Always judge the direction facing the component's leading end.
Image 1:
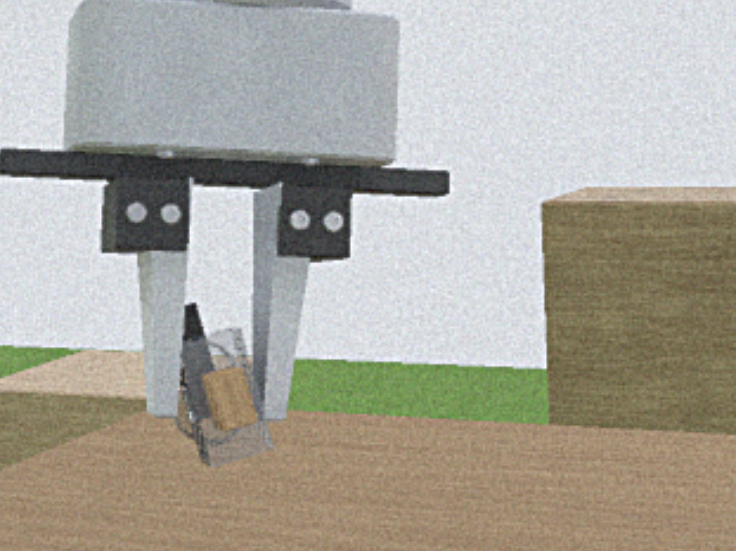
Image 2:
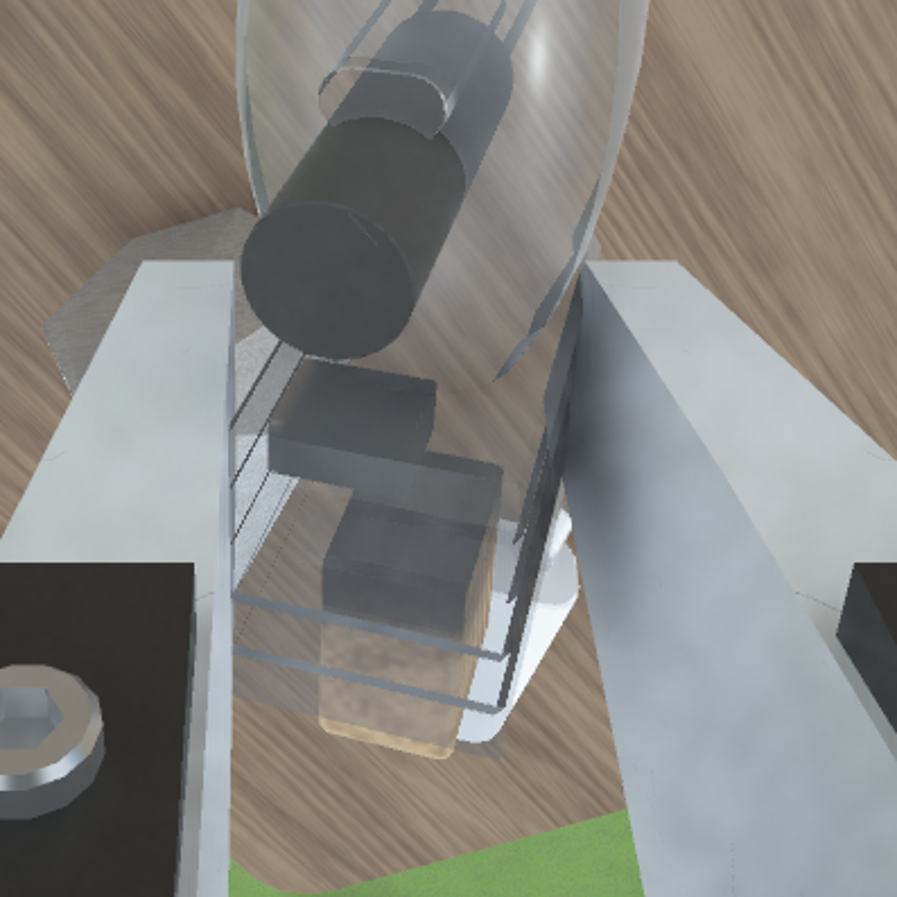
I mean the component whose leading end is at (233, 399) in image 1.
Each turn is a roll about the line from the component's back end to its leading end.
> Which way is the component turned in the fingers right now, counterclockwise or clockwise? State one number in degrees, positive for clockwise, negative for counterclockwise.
-18

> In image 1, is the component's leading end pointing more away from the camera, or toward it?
Toward

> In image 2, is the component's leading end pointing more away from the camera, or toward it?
Away
